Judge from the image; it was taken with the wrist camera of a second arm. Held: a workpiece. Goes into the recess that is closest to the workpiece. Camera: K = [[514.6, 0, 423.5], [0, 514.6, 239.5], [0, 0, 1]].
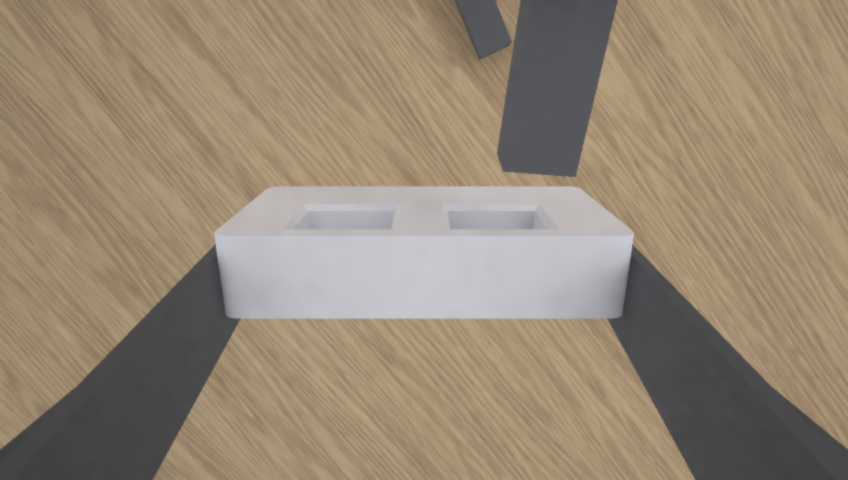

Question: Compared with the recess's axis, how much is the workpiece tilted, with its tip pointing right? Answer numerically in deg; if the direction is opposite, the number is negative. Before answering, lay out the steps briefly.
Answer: Tip at [534, 164]
30 mm back along its center line: [565, 6]
If it were straight, that would be at [545, 5]
The difference has a component of 18.1 px right
At about 5.64 px/mm, that's 18.1 / 5.64 = 3.2 mm
Its back end leans asin(3.2 / 30) = 6° that way, so its tip points left
So: -6
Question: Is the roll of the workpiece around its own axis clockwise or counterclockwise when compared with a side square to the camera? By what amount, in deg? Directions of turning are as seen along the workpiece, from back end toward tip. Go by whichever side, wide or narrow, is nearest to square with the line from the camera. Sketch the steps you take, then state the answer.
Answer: Across its tip, its midline runs from [499, 162] to [569, 167]
Square to the camera, that would run from [499, 159] to [570, 170]
So it's rolled about 14° counterclockwise
So: 14 degrees counterclockwise
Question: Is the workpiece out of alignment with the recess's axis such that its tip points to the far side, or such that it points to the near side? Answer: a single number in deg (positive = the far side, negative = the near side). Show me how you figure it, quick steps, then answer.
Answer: If it were straight, the workpiece would be seen about 79° from end-on
It's seen about 70° from end-on
Its back end leans 79 - 70 = 9° to the near side, so its tip points to the far side
So: 9
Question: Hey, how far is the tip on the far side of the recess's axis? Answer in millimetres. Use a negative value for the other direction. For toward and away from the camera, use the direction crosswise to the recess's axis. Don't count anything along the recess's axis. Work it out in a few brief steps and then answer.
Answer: Tip at [534, 164], recess at [496, 215]
Gap along the axis ≈ 13.8 mm
Pushed straight in, it lands at [530, 228]
Its miss has a component of 11.1 px to the near side
Scale that way ≈ 1.3 px/mm
Offset = 11.1 / 1.3 = 8.5 mm
So: -8.5
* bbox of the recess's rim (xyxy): [447, 205, 551, 227]
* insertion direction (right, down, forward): [0.00, 0.94, 0.33]
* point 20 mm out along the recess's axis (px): [500, 128]
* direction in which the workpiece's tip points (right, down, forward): [-0.08, 0.86, 0.50]
